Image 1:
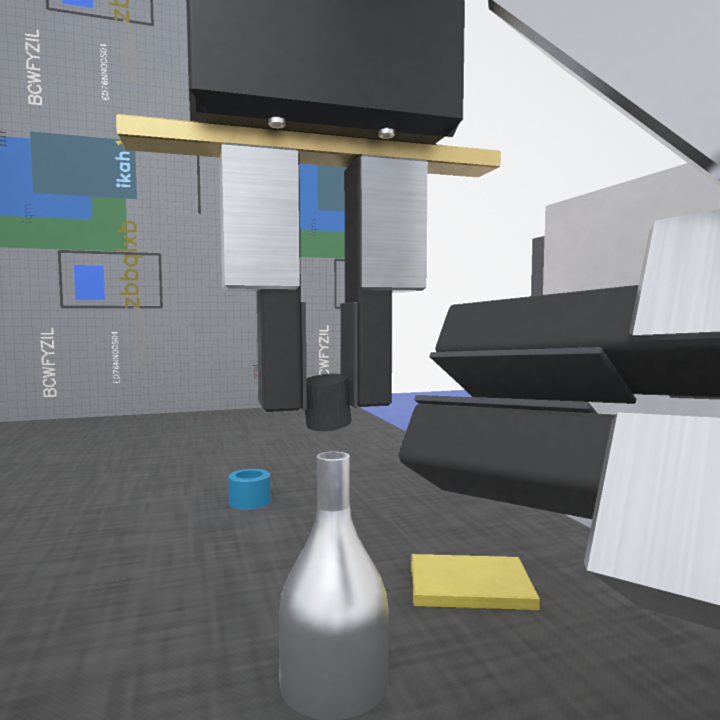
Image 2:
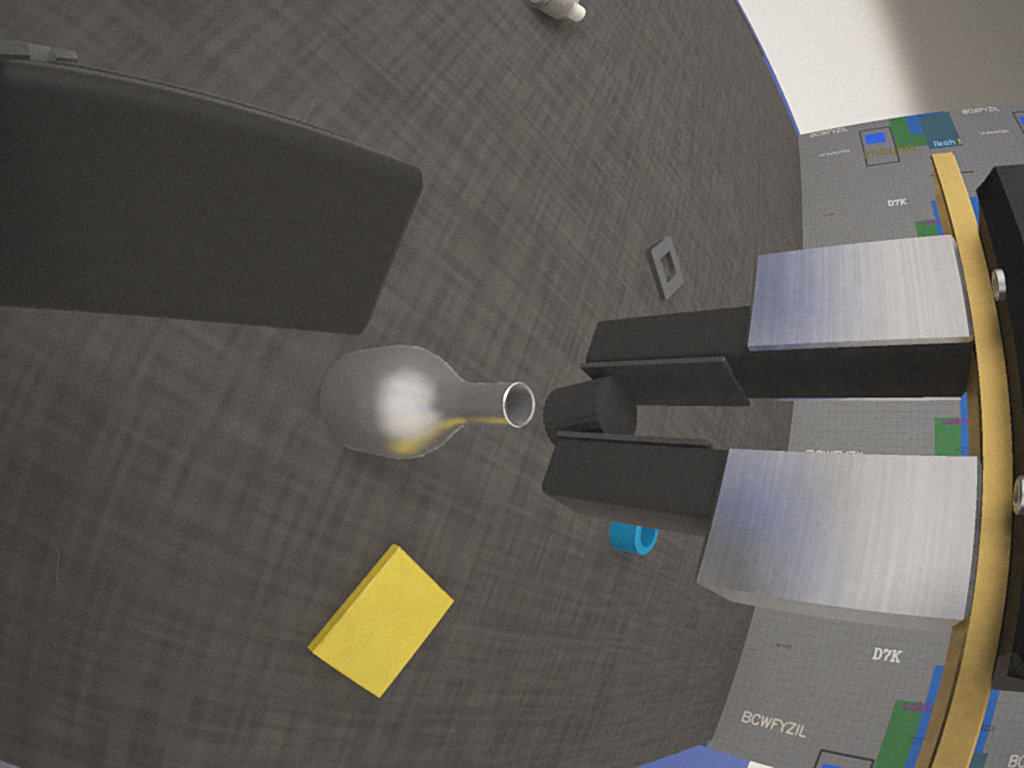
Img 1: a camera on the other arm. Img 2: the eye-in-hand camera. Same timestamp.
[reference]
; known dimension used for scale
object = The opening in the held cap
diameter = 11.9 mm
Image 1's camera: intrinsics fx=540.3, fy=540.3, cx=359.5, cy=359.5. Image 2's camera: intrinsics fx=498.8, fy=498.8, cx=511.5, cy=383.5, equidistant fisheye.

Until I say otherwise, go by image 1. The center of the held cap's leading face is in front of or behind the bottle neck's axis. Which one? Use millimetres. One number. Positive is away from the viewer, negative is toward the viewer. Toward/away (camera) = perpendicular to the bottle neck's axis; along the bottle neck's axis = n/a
7

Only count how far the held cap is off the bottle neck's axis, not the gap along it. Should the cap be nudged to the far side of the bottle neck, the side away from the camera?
No

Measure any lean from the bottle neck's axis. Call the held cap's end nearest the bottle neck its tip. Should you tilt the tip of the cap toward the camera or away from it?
toward

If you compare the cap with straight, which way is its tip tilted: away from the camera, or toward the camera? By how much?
Away from the camera, 8 degrees

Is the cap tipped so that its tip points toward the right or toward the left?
Its tip points toward the right.

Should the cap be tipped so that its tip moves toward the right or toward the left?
Its tip should move toward the left.

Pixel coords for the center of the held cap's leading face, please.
(329, 423)

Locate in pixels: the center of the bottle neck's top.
(333, 455)

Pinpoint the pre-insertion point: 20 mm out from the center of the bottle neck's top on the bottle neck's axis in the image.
(332, 395)

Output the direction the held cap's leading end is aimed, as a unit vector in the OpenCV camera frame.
[0.09, 0.97, 0.23]

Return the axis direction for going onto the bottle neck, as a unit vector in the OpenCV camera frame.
[0.00, 1.00, 0.08]

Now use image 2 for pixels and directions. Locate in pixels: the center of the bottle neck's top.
(520, 404)

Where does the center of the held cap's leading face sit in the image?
(565, 419)

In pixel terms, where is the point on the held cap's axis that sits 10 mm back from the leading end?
(598, 413)

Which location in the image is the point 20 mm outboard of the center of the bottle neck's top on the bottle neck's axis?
(586, 406)

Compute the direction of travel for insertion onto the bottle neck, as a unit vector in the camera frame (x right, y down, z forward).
[-0.70, 0.01, 0.71]

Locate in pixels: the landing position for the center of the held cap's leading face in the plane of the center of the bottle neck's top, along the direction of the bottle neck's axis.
(536, 418)

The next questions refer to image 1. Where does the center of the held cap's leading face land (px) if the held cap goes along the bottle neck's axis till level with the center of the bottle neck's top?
(329, 450)

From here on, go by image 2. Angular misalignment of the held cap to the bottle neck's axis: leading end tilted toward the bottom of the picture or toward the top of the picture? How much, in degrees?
10° down

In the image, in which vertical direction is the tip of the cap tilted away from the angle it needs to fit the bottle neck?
Down

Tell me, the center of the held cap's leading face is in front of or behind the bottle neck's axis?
Behind

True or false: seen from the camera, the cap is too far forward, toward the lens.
False
